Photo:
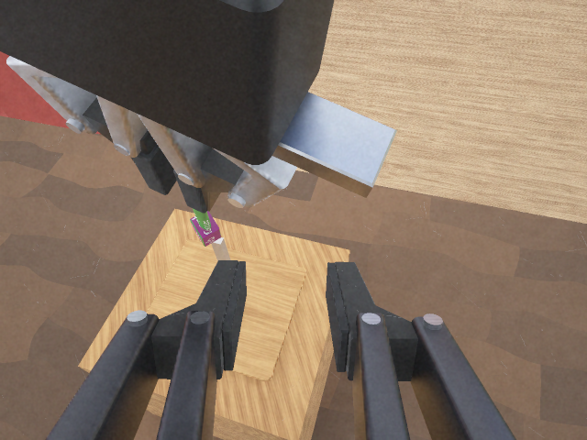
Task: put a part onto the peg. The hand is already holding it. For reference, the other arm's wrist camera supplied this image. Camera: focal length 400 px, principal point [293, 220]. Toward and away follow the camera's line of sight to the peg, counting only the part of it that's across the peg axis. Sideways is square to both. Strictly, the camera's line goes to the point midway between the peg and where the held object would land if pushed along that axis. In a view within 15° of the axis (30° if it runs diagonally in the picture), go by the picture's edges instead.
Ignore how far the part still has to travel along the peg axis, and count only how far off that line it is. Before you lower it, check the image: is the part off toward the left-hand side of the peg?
Yes

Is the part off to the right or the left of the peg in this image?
The left

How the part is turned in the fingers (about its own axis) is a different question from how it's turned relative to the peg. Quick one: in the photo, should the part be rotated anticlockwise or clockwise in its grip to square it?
It should be rotated anticlockwise in its grip.

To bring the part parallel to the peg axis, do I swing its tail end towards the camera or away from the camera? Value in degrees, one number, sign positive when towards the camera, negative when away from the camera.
-17

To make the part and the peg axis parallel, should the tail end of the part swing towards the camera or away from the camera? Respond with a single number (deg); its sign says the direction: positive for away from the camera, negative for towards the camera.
17

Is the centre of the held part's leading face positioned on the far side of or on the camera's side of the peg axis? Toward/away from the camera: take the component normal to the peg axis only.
camera's side

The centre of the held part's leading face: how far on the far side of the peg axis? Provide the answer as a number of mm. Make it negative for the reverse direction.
-3.7

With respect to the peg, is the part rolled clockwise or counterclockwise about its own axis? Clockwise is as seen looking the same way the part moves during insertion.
clockwise

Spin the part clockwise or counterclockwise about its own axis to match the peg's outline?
counterclockwise

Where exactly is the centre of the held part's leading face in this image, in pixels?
[207, 233]

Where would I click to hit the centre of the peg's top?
[217, 239]

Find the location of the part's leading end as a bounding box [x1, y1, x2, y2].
[193, 219, 221, 247]

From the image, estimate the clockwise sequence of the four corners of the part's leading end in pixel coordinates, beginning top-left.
[193, 228], [210, 219], [221, 237], [204, 247]

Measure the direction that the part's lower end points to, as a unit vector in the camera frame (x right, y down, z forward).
[-0.09, 0.36, 0.93]

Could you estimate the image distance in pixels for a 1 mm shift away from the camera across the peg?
1.6

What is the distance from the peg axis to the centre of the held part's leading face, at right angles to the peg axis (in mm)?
4.8
